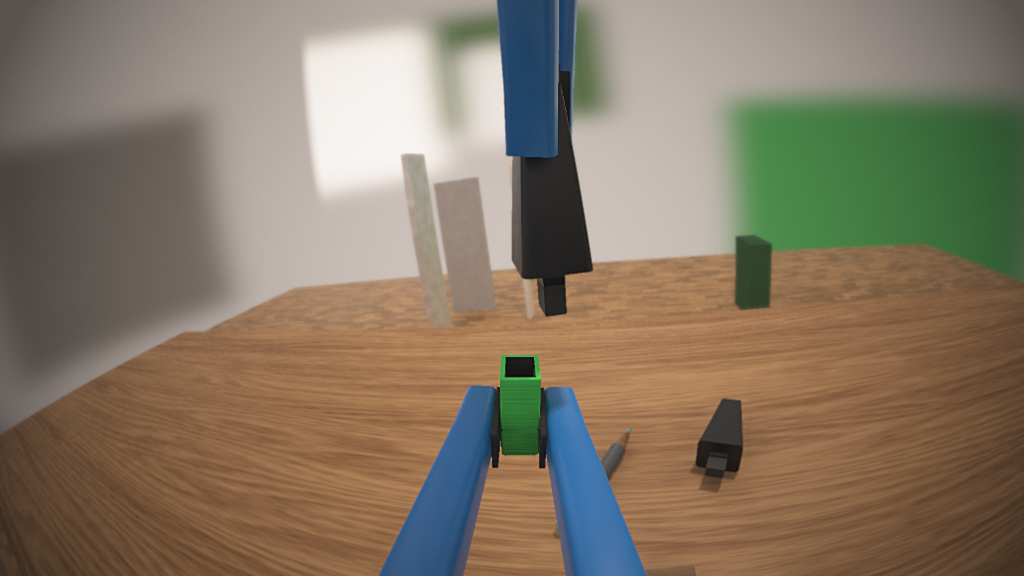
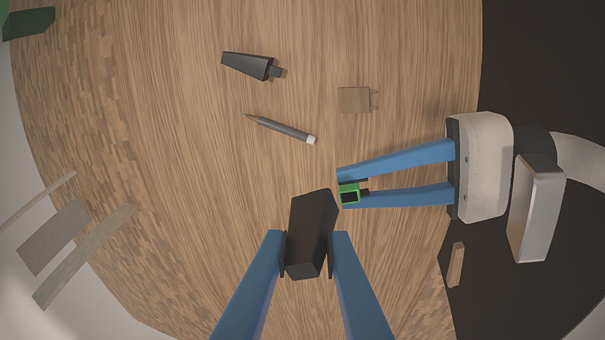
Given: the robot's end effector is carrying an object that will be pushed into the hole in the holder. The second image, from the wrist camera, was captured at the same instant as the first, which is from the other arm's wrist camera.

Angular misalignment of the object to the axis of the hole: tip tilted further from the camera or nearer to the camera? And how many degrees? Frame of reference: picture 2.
Nearer, 4.0 deg

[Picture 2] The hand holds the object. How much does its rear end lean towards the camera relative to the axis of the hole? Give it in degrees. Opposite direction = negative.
-4.0

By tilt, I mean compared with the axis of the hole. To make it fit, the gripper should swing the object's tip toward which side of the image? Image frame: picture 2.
Right

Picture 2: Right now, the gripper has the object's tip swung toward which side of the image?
Left

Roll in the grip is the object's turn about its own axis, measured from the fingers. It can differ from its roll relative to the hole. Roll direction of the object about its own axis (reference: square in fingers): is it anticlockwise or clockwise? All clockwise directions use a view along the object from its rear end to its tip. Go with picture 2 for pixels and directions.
Anticlockwise

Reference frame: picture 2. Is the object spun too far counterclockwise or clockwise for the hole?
Counterclockwise

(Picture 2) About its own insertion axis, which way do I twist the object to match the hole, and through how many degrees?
Clockwise, through 7.9 degrees.

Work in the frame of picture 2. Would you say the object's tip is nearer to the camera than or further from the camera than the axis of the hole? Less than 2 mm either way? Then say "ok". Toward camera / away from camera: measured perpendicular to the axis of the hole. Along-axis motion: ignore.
Nearer

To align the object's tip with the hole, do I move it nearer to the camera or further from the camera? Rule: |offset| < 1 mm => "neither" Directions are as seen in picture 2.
Further

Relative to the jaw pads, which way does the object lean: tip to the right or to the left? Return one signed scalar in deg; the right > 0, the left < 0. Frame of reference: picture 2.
6.4
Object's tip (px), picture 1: [552, 309]
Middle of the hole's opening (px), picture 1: [519, 366]
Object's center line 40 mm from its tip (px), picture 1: [544, 191]
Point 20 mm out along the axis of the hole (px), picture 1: [520, 303]
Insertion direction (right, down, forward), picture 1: [0.00, 0.96, 0.28]
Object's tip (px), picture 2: [317, 194]
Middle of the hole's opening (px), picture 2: [349, 197]
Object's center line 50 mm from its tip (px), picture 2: [308, 237]
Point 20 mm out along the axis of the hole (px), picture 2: [348, 209]
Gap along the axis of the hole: 10.4 mm
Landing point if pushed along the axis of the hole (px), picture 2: [319, 188]
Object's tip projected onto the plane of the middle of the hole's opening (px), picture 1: [551, 337]
